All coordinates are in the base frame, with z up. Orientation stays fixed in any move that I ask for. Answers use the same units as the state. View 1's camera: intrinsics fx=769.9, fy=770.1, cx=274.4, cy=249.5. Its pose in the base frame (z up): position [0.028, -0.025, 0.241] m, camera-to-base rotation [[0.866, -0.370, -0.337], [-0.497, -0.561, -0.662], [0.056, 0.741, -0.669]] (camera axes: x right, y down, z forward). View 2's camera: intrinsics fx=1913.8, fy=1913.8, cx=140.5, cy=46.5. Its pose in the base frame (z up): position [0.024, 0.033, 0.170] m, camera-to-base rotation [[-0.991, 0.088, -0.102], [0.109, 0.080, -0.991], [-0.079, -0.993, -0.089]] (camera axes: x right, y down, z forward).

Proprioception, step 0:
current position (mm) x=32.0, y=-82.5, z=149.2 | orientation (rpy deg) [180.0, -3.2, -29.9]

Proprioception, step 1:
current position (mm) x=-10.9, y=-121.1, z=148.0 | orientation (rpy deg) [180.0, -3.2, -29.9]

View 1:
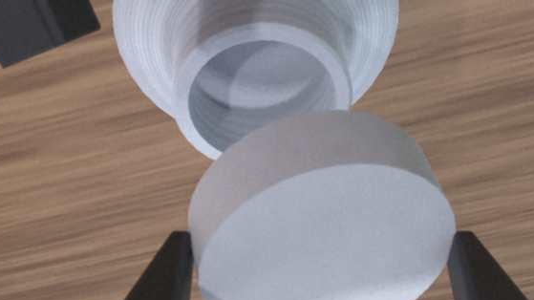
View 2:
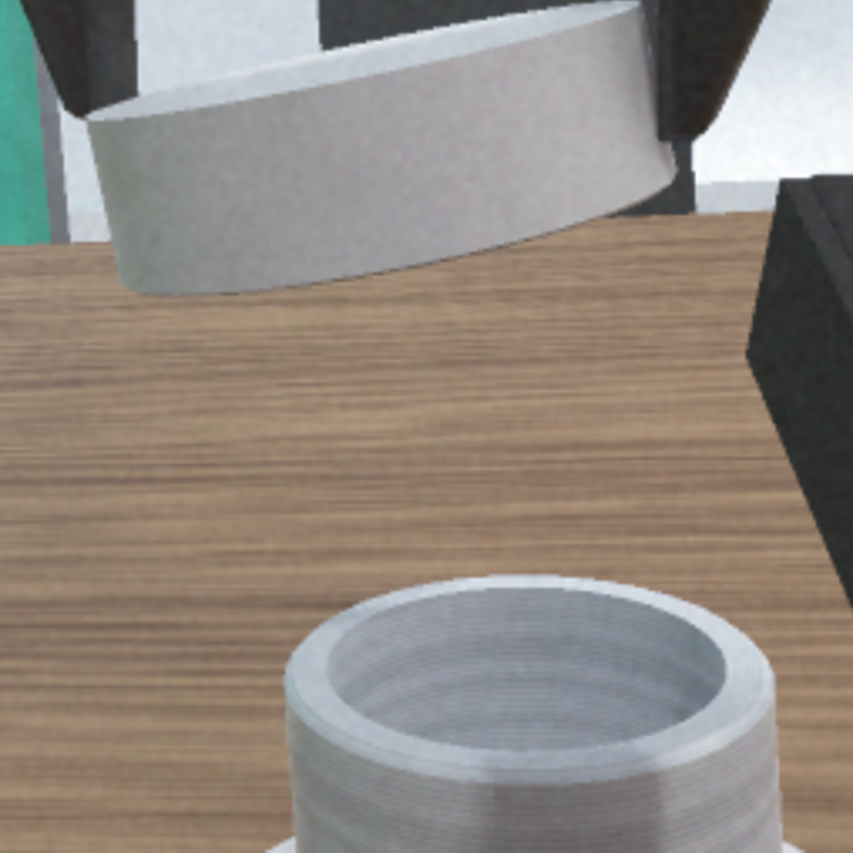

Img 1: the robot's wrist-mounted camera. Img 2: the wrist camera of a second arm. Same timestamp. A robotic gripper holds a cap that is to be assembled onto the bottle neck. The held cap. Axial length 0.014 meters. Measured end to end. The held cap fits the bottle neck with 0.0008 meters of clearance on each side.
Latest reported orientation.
[180.0, -3.2, -29.9]
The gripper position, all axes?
x=-10.9, y=-121.1, z=148.0
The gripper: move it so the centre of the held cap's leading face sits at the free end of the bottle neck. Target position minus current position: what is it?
x=-8.8, y=-0.9, z=-38.7
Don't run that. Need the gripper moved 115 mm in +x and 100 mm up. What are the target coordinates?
x=104.1, y=-121.1, z=248.0
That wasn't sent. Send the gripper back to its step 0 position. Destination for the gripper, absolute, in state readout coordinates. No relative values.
x=32.0, y=-82.5, z=149.2
